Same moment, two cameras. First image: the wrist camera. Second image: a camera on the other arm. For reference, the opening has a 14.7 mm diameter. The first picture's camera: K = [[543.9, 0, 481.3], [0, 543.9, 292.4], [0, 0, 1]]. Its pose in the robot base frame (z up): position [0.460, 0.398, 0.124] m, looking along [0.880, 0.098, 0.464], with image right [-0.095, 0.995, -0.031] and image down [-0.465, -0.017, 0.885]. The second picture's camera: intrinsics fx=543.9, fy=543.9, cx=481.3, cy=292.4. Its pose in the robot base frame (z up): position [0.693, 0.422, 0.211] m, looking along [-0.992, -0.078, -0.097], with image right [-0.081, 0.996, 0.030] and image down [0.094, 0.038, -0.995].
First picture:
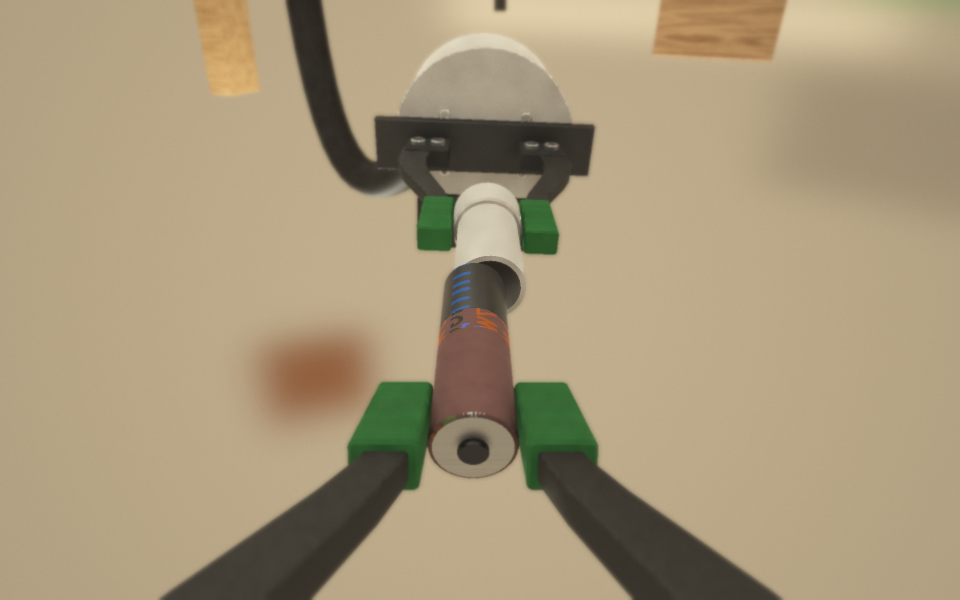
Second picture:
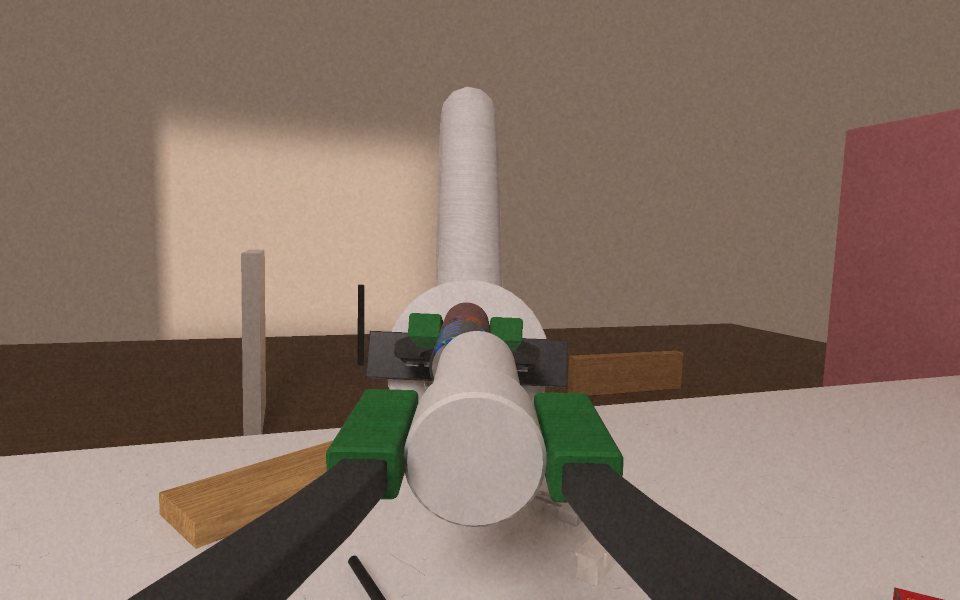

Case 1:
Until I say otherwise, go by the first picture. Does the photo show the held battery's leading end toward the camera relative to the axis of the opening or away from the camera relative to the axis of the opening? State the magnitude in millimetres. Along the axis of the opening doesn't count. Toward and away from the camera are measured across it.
0 mm
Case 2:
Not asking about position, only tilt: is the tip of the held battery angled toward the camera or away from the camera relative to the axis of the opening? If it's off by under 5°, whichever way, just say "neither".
neither
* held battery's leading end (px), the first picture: (474, 289)
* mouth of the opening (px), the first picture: (489, 288)
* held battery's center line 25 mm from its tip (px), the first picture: (473, 352)
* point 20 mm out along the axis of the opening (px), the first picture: (491, 337)
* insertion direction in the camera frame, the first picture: [-0.01, -0.51, 0.86]
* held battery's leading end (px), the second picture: (460, 367)
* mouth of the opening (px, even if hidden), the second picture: (476, 368)
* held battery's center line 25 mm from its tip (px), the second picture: (464, 342)
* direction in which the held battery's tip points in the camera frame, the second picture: [0.00, 0.14, -0.99]
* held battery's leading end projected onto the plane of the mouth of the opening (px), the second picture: (460, 368)
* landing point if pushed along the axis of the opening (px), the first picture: (474, 287)
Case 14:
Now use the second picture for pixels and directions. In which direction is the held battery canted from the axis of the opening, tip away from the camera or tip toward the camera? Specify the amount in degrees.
toward, 0.7°
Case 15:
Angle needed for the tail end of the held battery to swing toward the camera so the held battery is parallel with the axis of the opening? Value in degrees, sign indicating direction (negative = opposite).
0.7
